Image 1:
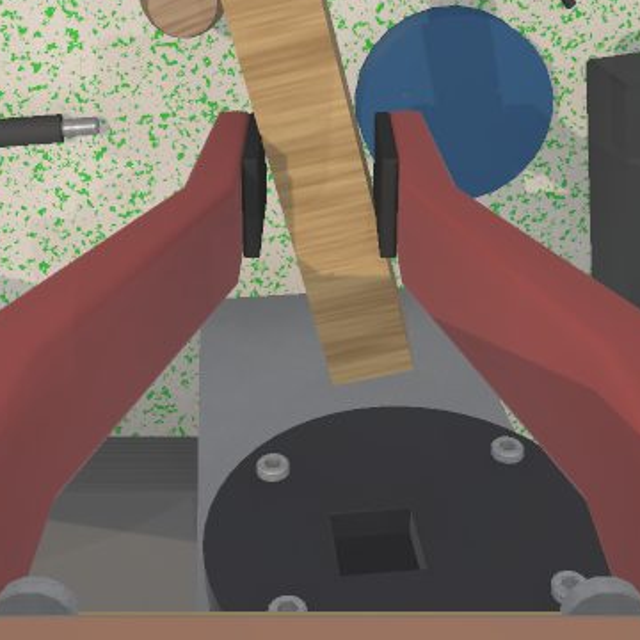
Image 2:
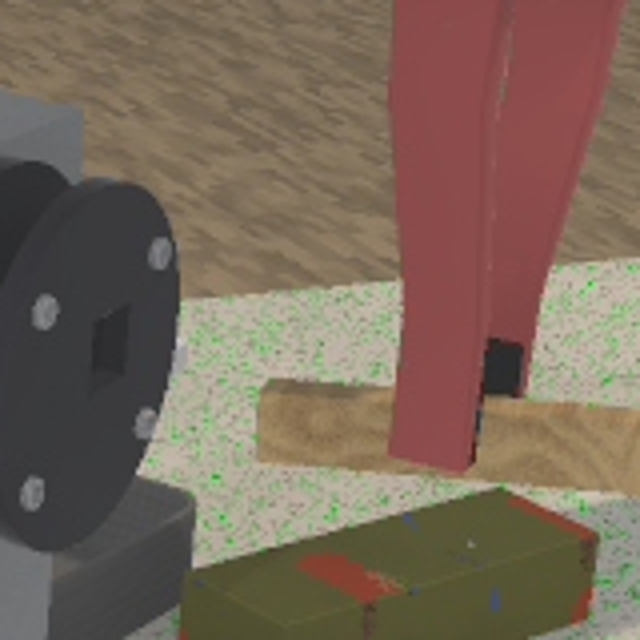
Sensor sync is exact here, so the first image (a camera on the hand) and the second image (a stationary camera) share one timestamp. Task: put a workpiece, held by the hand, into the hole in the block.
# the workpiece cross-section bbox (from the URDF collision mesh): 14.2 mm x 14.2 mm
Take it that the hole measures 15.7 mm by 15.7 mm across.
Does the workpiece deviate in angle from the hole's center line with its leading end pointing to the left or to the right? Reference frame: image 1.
Right
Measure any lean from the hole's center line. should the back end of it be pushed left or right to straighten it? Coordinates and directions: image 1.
right
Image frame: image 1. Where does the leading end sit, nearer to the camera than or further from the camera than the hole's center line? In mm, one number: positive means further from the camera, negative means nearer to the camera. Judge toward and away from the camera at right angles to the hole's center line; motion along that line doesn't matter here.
6.6
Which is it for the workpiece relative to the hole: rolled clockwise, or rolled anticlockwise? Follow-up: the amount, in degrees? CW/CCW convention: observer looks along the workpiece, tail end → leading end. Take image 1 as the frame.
Clockwise, 6.2 deg
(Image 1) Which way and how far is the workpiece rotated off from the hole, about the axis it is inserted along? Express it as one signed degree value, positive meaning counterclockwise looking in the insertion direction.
-6.2°
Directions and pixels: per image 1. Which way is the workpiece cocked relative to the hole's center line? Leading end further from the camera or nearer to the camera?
Further
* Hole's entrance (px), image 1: (376, 539)
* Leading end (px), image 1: (371, 352)
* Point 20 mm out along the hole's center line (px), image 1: (378, 447)
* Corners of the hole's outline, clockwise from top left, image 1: (329, 513), (410, 507), (427, 567), (340, 575)
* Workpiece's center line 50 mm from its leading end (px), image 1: (304, 104)
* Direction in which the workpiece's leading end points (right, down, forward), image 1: [0.23, 0.89, 0.39]
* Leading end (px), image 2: (263, 419)
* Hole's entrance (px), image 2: (110, 349)
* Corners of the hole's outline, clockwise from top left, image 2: (94, 322), (131, 303), (125, 375), (89, 395)
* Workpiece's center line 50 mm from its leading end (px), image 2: (508, 440)
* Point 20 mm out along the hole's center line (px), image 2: (197, 371)
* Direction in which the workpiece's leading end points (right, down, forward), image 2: [-0.98, -0.09, 0.15]
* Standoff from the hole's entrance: 35.4 mm
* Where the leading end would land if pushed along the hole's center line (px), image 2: (108, 379)
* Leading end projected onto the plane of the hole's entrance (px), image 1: (369, 514)
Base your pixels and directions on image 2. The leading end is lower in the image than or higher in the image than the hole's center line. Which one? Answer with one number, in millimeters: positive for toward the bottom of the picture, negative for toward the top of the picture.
6.1
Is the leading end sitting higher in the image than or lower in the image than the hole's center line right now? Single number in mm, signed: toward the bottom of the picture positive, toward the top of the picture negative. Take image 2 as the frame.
6.1
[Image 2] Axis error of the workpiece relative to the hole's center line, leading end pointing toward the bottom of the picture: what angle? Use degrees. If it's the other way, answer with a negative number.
9.1
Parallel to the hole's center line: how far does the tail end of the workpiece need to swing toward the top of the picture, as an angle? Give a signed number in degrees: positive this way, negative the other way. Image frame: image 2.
-9.1
